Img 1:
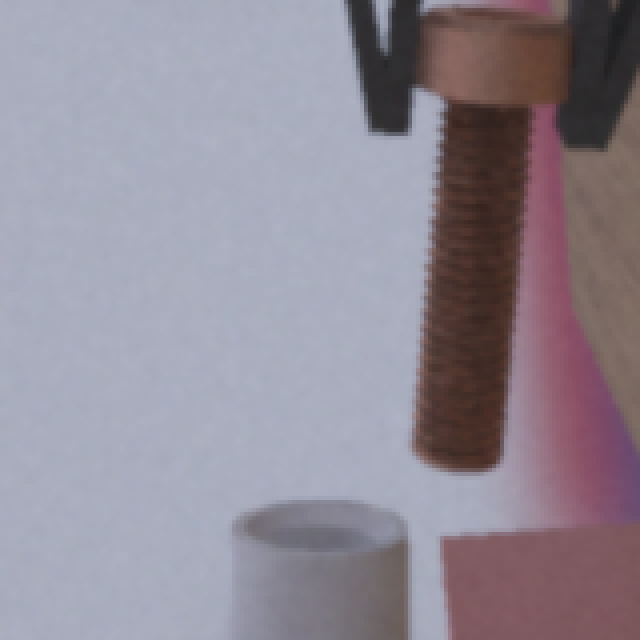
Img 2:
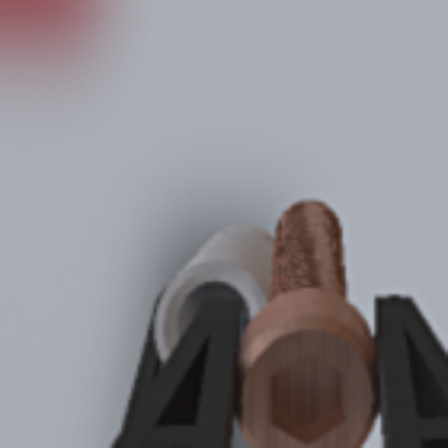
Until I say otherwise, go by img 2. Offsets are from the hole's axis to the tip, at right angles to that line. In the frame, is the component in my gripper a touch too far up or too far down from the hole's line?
up
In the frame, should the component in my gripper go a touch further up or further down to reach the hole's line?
down
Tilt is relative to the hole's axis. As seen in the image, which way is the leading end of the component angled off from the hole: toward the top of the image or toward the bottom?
top
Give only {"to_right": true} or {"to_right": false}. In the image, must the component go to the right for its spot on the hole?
{"to_right": false}
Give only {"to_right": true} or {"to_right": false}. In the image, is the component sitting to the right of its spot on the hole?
{"to_right": true}
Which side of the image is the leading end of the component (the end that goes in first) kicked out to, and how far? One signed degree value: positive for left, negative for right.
4.4°
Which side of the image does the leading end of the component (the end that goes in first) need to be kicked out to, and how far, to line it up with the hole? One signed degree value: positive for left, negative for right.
-4.4°
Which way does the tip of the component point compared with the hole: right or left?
Left
